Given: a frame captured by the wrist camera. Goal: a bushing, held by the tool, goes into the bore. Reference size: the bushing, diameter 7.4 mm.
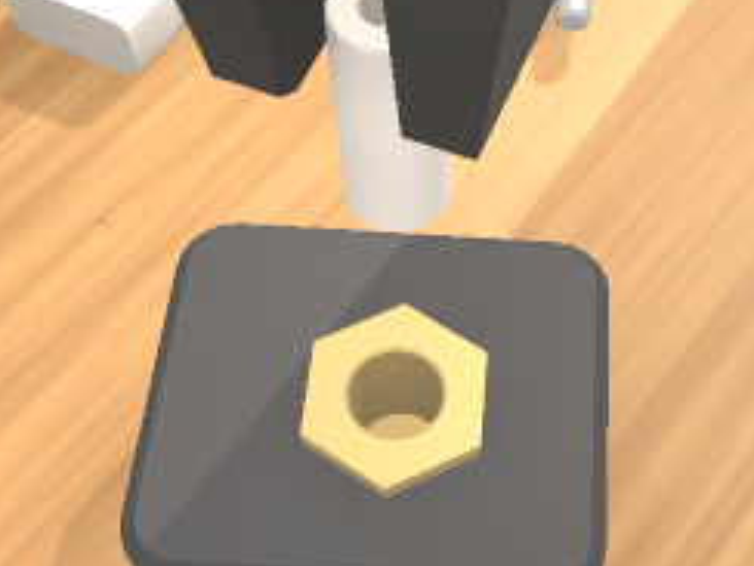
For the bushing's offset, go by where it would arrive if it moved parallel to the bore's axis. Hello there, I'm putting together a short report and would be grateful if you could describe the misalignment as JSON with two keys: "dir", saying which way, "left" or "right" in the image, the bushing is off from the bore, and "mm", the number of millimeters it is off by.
{"dir": "right", "mm": 1}
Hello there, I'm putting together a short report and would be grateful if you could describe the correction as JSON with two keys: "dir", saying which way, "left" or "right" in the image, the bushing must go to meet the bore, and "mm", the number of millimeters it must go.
{"dir": "left", "mm": 1}
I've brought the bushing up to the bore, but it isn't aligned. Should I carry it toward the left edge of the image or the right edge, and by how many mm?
The left edge, 1 mm
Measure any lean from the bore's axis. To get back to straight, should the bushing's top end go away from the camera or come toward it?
Toward
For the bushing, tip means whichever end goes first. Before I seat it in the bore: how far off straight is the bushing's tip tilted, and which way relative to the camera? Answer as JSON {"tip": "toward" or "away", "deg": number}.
{"tip": "toward", "deg": 2}
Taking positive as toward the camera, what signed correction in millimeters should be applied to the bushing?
+3 mm
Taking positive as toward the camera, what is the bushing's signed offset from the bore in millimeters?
-3 mm
